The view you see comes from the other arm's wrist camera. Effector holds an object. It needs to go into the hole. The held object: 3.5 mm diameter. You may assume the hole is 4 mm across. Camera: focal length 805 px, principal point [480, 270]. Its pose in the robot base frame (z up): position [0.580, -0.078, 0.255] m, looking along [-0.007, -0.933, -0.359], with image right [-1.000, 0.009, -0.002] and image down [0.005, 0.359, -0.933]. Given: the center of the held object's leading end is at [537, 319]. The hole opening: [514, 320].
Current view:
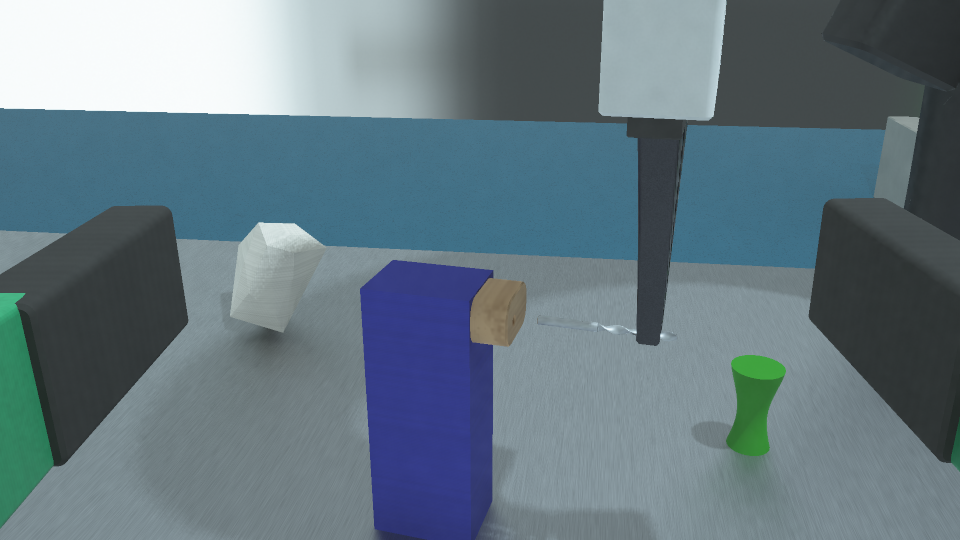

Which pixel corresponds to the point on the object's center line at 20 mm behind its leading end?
[591, 326]

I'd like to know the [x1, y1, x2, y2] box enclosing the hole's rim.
[512, 315, 515, 326]

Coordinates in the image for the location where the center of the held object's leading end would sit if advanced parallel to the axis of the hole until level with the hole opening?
[513, 316]

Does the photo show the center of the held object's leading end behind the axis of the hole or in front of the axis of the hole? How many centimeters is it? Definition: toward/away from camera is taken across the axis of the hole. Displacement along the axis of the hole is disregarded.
0.15 cm in front

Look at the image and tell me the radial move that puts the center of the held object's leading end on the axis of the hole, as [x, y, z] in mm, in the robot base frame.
[-0.2, -0.7, -1.9]

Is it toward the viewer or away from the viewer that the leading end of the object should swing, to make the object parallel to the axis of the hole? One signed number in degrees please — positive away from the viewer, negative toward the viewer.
-2

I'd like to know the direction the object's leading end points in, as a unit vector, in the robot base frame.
[0.95, -0.32, -0.01]

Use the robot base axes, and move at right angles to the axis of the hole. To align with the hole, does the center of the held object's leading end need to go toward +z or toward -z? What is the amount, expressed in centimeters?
0.19 cm -z

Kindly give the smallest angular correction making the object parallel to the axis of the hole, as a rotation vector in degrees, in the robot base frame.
[0, 0, 2]
